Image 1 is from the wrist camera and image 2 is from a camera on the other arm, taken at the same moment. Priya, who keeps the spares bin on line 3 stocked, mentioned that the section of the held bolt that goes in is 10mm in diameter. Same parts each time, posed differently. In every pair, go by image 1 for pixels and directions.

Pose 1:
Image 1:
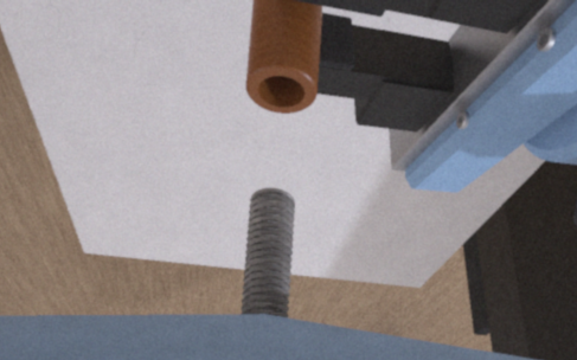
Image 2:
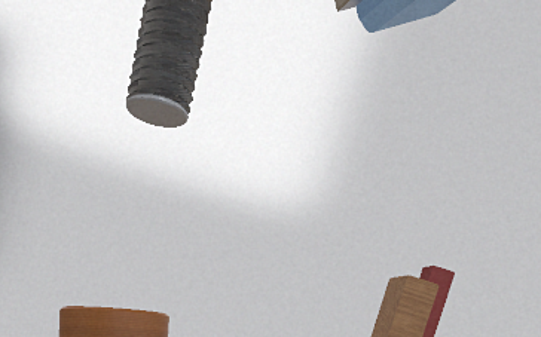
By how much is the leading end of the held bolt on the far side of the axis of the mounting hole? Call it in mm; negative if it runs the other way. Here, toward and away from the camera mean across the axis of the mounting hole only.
-4.7
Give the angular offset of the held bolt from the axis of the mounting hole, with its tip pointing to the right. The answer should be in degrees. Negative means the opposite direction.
0

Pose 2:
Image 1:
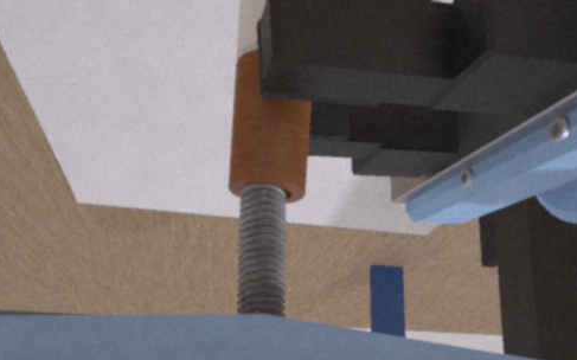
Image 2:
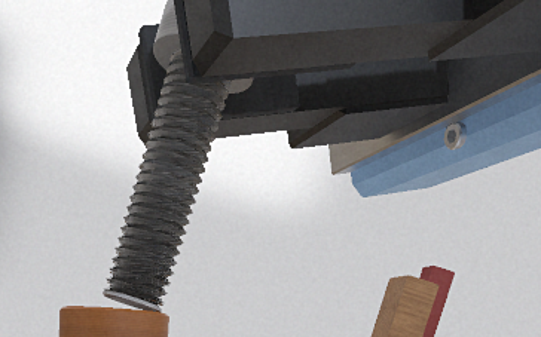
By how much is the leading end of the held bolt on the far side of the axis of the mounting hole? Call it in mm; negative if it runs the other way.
-2.7
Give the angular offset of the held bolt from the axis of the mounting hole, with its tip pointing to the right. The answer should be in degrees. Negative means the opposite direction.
-2
